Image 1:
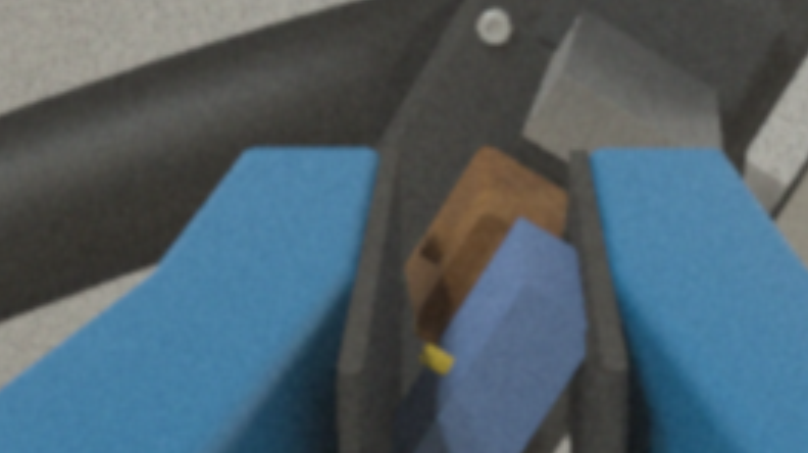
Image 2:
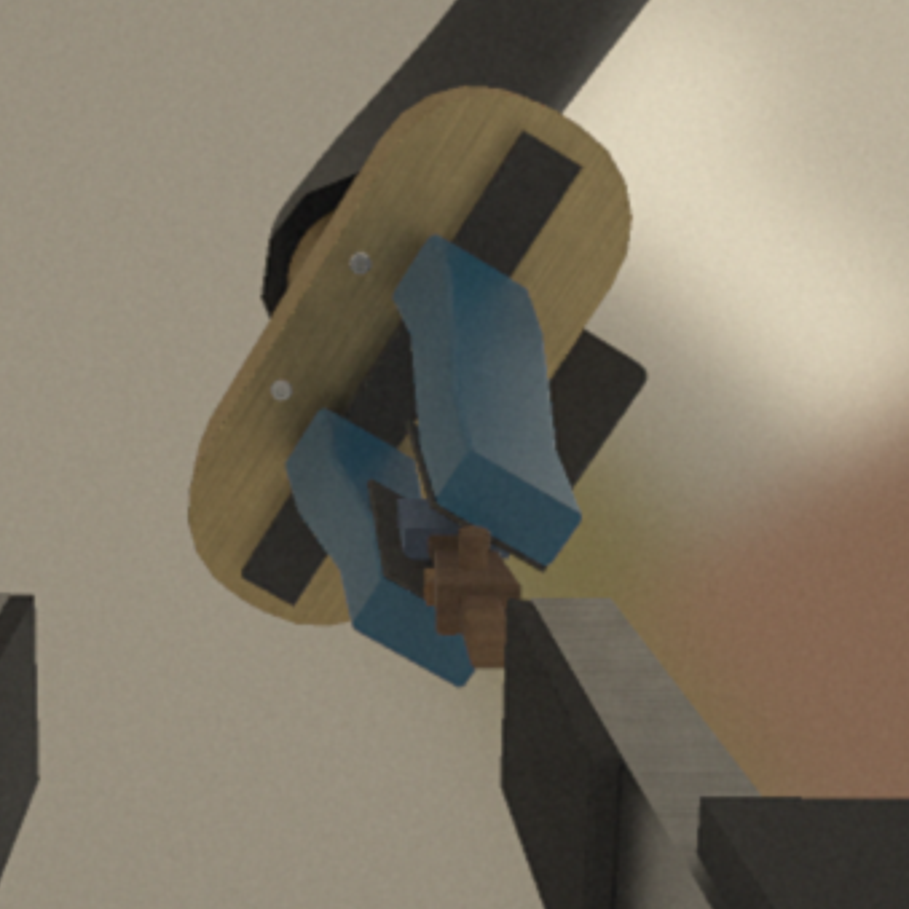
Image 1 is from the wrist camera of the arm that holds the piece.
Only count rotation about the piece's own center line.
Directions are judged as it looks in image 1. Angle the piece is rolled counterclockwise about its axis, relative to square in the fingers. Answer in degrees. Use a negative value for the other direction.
-32
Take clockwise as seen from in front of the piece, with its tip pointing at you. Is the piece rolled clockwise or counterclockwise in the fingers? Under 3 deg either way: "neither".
counterclockwise
